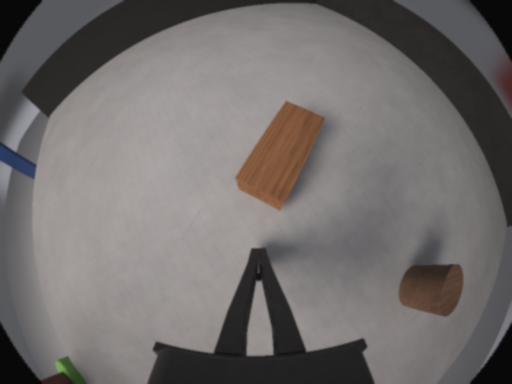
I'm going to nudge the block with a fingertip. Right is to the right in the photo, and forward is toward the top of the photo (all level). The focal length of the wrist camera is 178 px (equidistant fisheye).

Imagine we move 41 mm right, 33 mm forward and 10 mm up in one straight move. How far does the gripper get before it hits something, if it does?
All the way
